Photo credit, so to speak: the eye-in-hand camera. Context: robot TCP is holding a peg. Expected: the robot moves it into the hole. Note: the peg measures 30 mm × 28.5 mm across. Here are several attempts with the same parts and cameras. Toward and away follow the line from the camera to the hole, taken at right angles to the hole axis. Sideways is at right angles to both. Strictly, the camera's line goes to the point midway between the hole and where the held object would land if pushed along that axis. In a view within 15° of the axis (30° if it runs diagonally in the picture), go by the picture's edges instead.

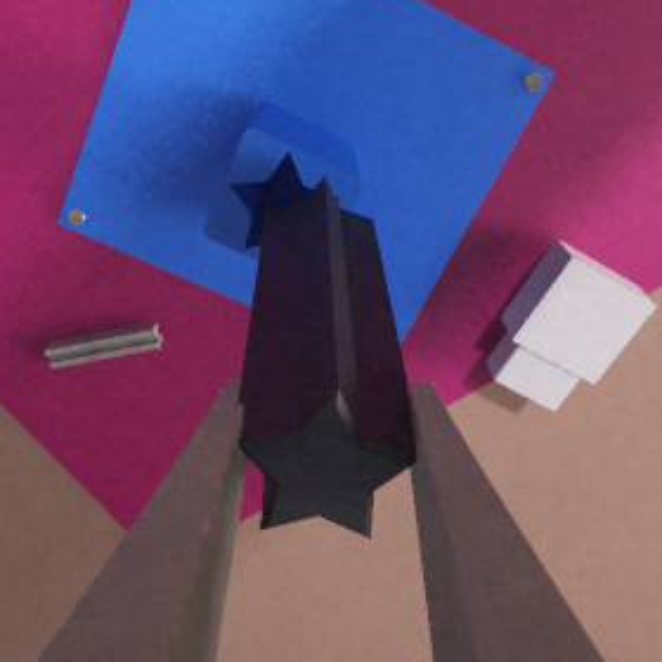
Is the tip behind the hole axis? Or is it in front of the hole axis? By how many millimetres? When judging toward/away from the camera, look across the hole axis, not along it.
3.0 mm behind
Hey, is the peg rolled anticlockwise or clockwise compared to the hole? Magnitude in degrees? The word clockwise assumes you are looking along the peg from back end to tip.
0 degrees
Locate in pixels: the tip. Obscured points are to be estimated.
[318, 228]

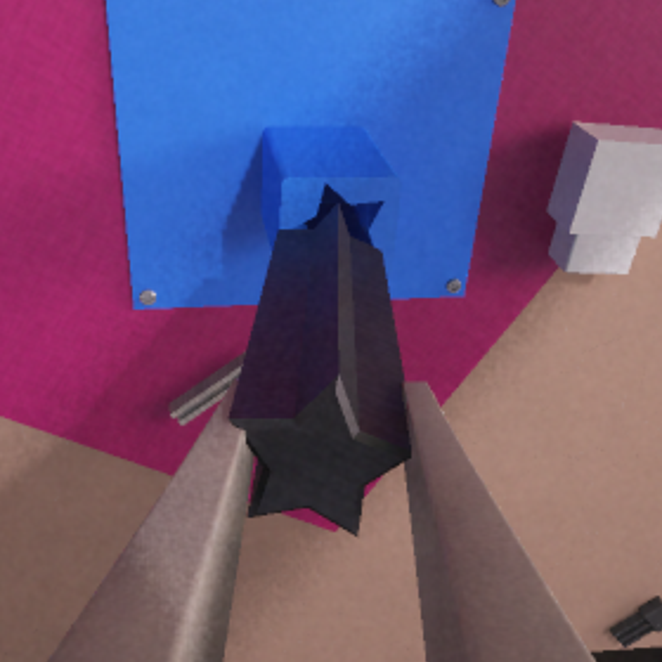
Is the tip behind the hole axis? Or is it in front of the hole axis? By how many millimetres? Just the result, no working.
2.6 mm in front
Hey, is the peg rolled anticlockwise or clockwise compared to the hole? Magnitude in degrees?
27 degrees clockwise
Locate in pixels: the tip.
[327, 254]

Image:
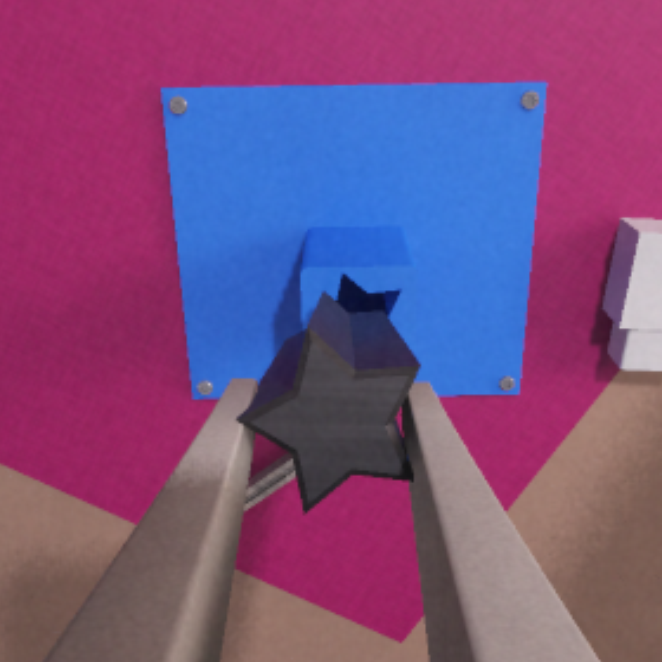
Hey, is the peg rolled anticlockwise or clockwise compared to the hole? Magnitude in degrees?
2 degrees clockwise
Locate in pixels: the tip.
[339, 340]

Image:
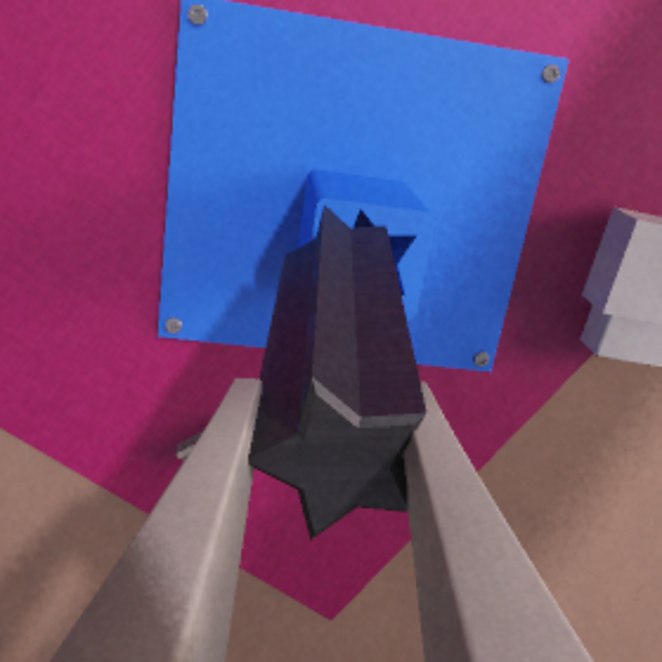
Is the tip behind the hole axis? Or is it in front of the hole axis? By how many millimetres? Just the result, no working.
8.7 mm in front
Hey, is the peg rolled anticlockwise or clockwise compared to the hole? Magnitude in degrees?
8 degrees anticlockwise
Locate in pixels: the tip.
[340, 254]

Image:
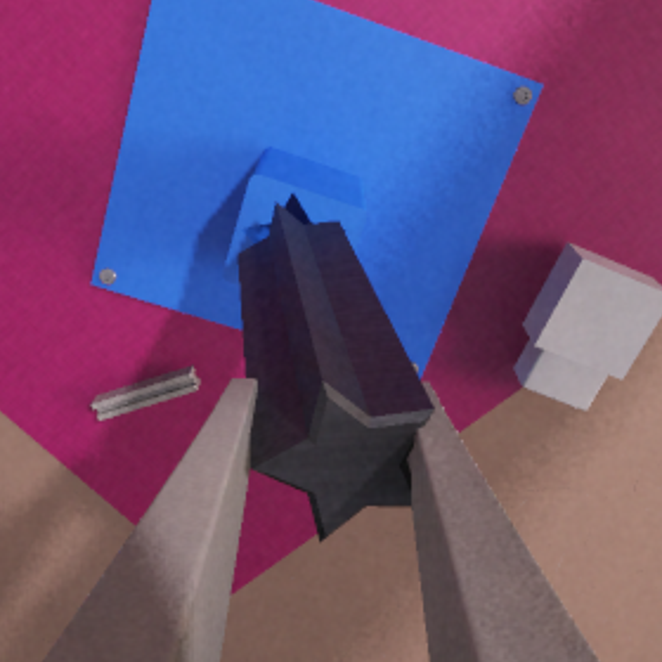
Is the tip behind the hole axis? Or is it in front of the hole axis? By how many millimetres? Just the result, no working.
2.0 mm in front
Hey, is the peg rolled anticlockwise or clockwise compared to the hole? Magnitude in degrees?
17 degrees anticlockwise
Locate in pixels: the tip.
[293, 251]

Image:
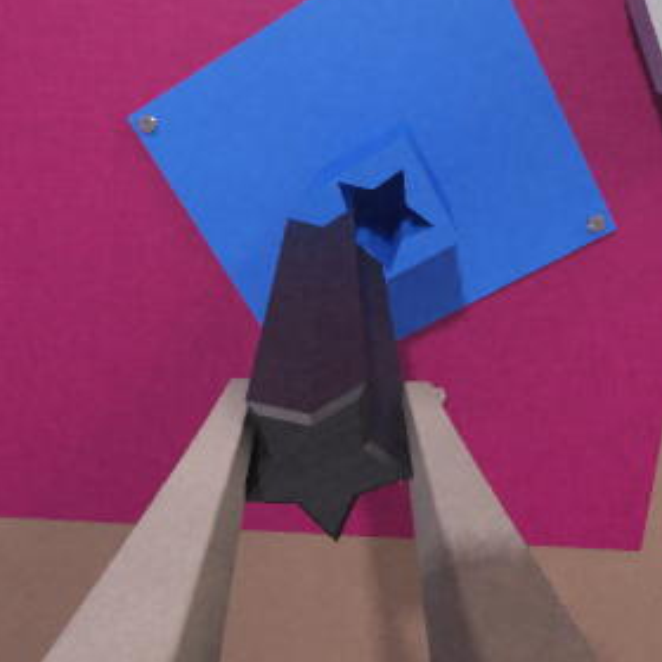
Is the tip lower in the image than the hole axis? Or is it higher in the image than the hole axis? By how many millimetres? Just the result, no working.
7.8 mm lower
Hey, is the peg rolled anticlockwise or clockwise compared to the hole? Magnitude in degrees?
3 degrees clockwise
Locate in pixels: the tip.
[328, 254]

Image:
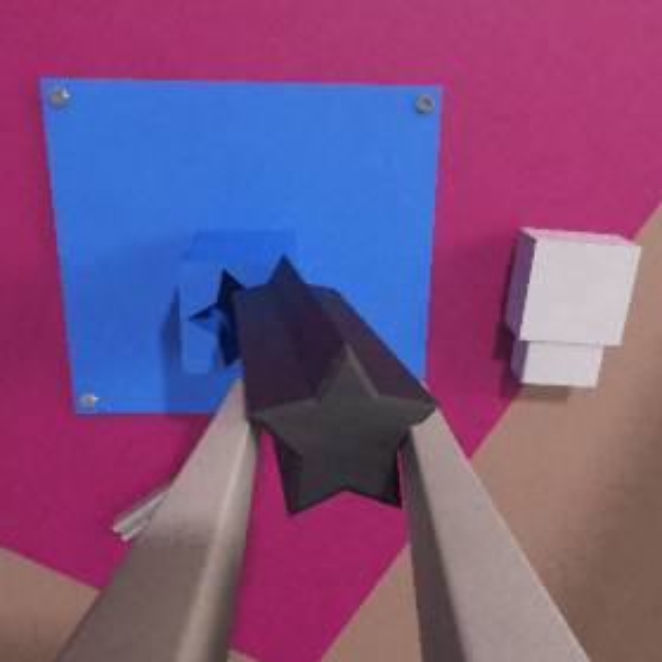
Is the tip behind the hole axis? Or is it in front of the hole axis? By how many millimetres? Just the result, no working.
6.7 mm in front
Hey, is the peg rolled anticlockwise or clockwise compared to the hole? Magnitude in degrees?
17 degrees clockwise
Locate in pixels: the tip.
[284, 306]
